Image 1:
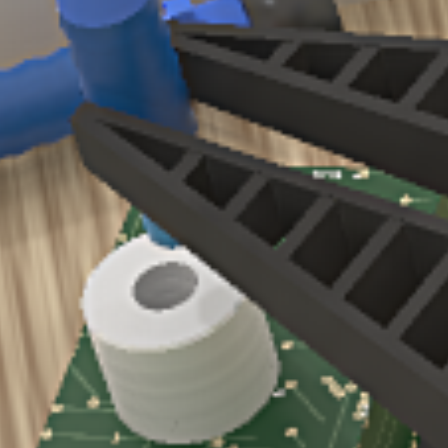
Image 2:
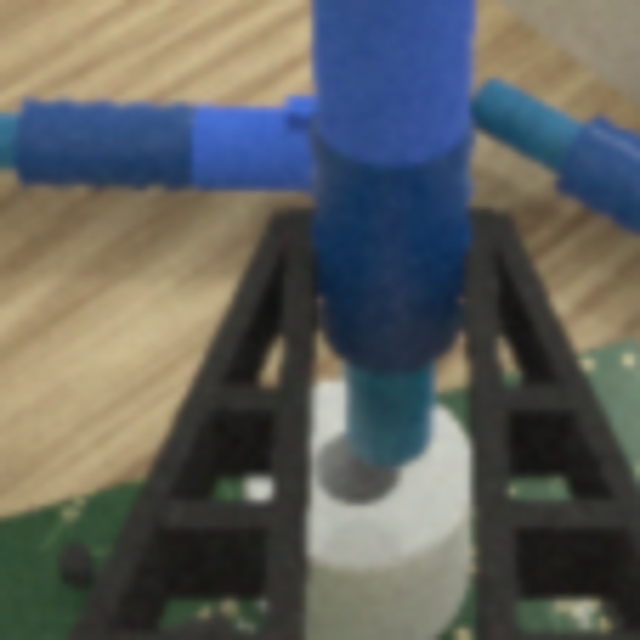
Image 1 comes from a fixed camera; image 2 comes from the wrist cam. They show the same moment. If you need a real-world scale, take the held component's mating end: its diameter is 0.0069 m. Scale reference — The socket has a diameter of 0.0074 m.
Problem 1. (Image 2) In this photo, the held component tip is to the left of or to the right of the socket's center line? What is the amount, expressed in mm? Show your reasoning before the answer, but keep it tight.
Tip at [389, 432], socket at [358, 466]
Gap along the axis ≈ 7.7 mm
Pushed straight in, it lands at [389, 489]
Its miss has a component of 30.5 px right
Scale that way ≈ 12.26 px/mm
Offset = 30.5 / 12.26 = 2.5 mm
Answer: 2.5 mm right
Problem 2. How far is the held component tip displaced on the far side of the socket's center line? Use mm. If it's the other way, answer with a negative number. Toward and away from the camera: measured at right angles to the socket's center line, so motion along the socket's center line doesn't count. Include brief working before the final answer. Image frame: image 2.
Image 2: tip at [389, 432], socket at [358, 466]
Image 1: tip at [178, 227], socket at [165, 286]
Let g be the gap along the axis, d the offset away from image 2's camera, and s the offset to the right in image 2
s ≈ 2.5 mm
In image 2 it looks 2.5 mm out along the axis: 0.57 g + 0.82 d - 0.01 s = 2.5
In image 1 it looks 3.3 mm across the axis (right is positive): -0.68 d + 0.73 s = 3.3
Solving: g = 7.6 mm, d = -2.2 mm
Answer: -2.2
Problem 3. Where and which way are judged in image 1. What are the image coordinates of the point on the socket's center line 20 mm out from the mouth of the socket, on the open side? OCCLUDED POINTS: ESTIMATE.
[122, 156]
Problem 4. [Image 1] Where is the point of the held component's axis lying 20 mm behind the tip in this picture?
[136, 94]
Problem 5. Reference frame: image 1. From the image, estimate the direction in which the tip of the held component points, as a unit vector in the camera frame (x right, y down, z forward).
[0.16, 0.72, 0.68]
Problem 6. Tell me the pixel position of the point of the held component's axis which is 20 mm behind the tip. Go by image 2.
[390, 261]
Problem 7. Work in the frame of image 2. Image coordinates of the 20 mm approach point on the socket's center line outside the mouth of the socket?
[355, 309]
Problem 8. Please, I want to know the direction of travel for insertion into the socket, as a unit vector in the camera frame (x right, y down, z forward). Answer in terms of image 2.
[0.00, 0.75, 0.66]
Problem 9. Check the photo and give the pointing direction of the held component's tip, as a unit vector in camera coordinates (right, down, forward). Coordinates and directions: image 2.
[-0.01, 0.75, 0.66]
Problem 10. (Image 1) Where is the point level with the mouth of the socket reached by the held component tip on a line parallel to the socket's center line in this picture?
[193, 276]
